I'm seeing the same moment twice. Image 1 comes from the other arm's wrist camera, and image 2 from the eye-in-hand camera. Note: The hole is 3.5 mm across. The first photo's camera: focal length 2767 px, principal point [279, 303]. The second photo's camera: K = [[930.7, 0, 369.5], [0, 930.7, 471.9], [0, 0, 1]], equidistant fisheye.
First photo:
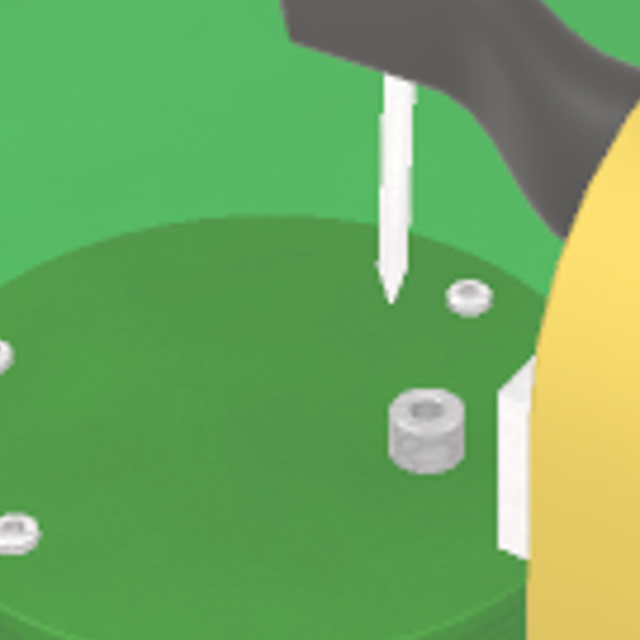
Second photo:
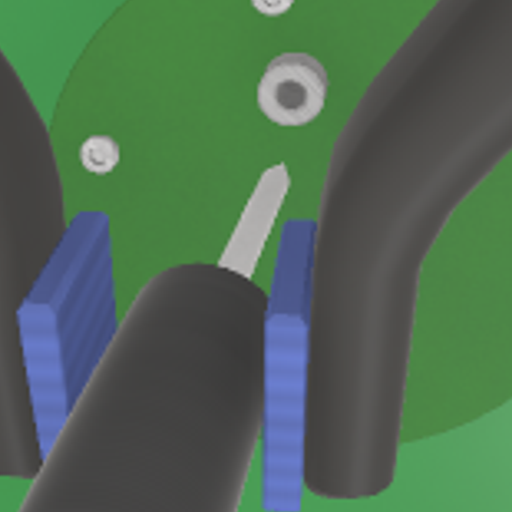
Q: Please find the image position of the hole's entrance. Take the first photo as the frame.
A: [427, 408]
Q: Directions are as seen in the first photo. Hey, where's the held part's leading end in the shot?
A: [391, 303]
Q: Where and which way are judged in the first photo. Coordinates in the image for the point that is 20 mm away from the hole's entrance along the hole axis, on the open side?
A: [427, 245]
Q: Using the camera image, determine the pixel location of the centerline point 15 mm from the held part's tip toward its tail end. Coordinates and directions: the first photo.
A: [395, 173]
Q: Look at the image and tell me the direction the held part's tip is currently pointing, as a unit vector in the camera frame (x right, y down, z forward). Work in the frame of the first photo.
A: [-0.01, 0.84, 0.54]
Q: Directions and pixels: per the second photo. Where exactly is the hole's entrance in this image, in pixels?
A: [290, 96]
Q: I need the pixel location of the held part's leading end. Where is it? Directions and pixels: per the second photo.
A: [282, 165]
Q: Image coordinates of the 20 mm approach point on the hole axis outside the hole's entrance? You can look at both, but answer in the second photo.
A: [268, 158]
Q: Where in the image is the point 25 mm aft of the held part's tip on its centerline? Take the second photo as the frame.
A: [231, 276]
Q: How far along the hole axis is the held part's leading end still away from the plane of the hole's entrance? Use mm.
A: 12 mm
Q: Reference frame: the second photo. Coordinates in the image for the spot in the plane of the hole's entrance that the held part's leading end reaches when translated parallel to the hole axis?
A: [294, 127]
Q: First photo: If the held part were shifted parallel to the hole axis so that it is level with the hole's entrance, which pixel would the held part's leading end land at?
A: [391, 398]
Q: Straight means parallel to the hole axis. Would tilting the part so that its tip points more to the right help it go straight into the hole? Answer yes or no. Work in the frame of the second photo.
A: no
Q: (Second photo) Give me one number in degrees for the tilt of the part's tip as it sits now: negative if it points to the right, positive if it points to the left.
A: -3.2°
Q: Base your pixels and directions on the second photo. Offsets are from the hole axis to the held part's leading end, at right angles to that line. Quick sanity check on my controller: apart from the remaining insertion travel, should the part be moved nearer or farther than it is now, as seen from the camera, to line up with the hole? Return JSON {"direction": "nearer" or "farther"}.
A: {"direction": "nearer"}
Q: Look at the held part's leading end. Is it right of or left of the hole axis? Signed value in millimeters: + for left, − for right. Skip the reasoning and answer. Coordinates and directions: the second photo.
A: -2
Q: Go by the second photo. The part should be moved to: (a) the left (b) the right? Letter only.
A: a
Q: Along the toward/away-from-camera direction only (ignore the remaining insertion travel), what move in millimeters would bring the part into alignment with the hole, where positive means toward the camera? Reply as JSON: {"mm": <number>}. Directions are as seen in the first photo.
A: {"mm": 2}
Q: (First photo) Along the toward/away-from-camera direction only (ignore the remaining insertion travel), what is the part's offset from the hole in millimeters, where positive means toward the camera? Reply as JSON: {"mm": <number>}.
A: {"mm": -2}
